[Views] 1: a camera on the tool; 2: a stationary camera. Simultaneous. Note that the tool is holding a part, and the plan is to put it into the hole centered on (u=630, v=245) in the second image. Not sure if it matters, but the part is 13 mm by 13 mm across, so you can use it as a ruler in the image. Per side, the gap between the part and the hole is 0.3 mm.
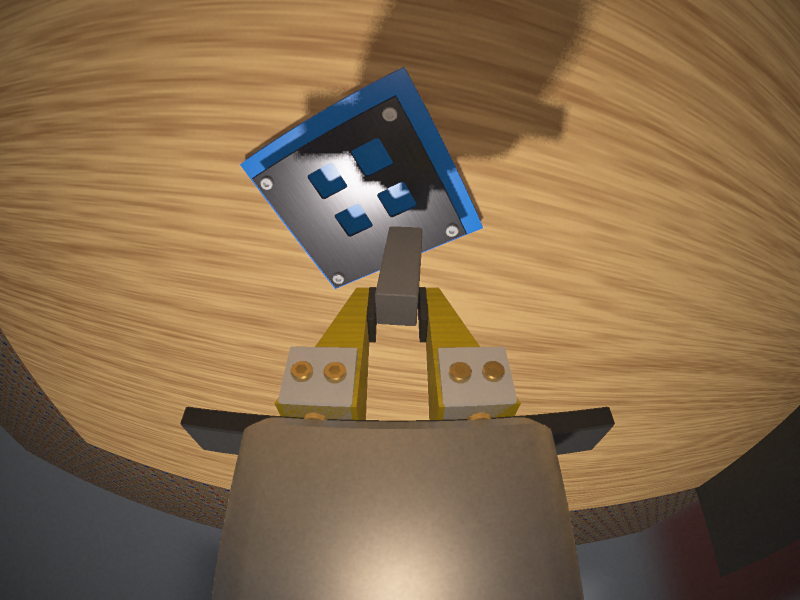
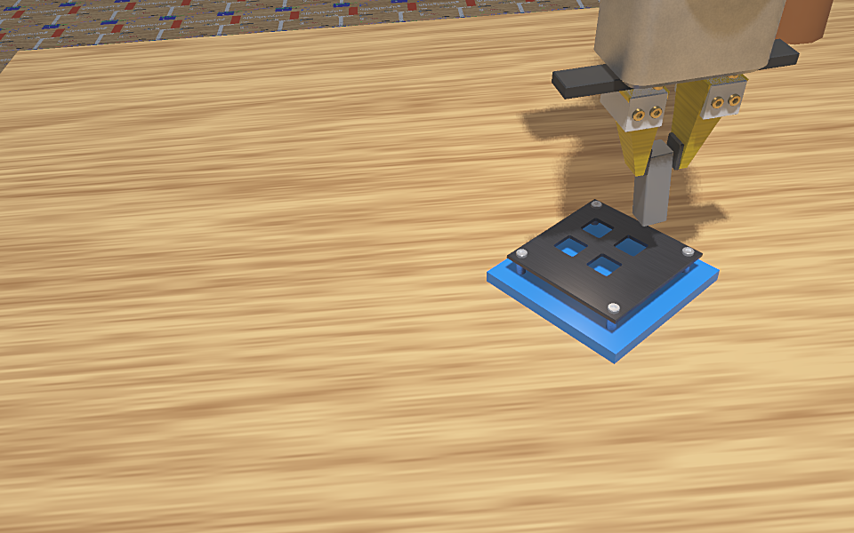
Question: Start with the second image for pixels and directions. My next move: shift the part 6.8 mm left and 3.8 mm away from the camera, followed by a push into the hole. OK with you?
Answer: No. Swing the part's tail end 3° right, pivoting on its tip. Turn it 28° counterclockwise, as seen from its tail end. Then make that move, and push it straight in.
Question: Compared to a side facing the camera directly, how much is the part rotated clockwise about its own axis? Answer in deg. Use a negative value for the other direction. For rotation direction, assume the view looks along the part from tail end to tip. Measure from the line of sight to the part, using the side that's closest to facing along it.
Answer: -29
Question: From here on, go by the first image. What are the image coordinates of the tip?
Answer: (405, 240)
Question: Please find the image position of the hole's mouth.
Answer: (396, 200)
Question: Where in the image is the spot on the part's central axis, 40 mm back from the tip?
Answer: (396, 309)
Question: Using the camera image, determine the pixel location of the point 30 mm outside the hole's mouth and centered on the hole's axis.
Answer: (395, 235)
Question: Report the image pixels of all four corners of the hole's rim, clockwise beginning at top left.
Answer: (375, 194), (403, 181), (417, 206), (390, 218)
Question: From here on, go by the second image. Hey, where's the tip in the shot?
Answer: (649, 216)
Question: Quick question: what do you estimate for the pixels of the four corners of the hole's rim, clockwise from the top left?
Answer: (612, 245), (628, 234), (649, 245), (633, 256)
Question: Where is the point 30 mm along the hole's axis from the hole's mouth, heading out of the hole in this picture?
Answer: (637, 198)
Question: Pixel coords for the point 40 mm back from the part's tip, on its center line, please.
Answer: (654, 149)
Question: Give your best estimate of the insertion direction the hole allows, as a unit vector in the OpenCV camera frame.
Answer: [0.05, 0.77, 0.64]
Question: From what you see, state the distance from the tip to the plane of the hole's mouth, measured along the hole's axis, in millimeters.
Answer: 22.6 mm
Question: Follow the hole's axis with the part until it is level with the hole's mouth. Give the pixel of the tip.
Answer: (643, 251)
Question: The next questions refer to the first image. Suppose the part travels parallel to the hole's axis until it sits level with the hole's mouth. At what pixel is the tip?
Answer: (405, 213)
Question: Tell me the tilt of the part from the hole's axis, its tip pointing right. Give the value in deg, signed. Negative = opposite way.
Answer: +4
